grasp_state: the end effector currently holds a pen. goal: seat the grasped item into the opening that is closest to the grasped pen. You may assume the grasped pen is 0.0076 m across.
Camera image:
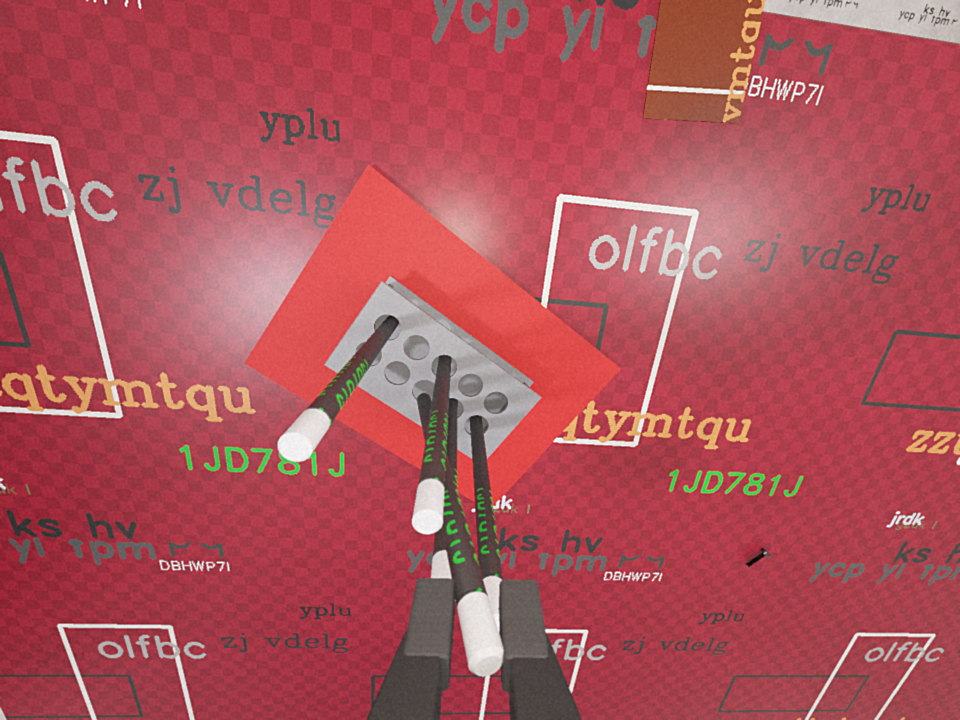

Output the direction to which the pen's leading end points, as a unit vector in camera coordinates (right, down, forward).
[-0.24, -0.30, 0.92]
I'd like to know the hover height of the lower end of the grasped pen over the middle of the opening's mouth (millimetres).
3
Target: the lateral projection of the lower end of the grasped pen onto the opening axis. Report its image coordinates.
x=424, y=394
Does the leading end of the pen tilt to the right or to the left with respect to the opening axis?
left
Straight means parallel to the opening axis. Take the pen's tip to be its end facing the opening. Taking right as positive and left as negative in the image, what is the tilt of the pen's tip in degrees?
-10°
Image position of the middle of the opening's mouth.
x=424, y=391
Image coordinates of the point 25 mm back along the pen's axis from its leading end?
x=426, y=412
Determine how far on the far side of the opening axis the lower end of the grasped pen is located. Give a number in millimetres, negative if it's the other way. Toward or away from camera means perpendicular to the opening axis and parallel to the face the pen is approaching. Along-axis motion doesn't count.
0
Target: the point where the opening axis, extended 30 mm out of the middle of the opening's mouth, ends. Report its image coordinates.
x=419, y=416
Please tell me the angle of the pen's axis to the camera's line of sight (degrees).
23
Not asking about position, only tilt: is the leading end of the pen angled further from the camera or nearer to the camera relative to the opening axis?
further
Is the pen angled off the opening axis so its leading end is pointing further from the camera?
yes
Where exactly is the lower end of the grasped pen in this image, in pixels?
x=422, y=392
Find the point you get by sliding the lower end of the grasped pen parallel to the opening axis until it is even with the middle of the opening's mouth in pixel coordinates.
x=422, y=390
